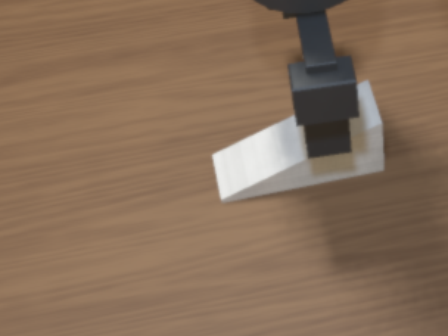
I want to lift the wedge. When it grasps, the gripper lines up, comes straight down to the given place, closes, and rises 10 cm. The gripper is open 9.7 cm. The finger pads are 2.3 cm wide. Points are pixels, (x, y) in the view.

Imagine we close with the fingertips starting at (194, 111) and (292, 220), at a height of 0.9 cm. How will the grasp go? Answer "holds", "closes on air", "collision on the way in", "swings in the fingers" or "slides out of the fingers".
slides out of the fingers
